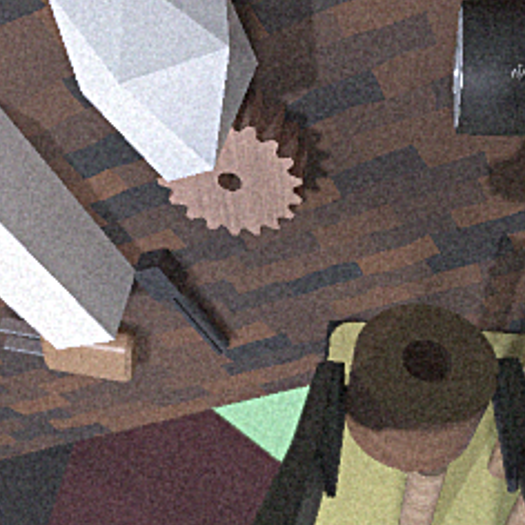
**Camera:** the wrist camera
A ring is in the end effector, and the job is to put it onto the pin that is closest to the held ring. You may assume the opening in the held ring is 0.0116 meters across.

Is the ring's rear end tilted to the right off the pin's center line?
yes

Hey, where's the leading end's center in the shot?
(410, 413)

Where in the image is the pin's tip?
(429, 459)

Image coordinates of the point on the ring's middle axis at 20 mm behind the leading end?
(426, 365)

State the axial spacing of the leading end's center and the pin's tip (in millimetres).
22.2 mm

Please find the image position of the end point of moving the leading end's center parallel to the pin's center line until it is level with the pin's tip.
(403, 456)
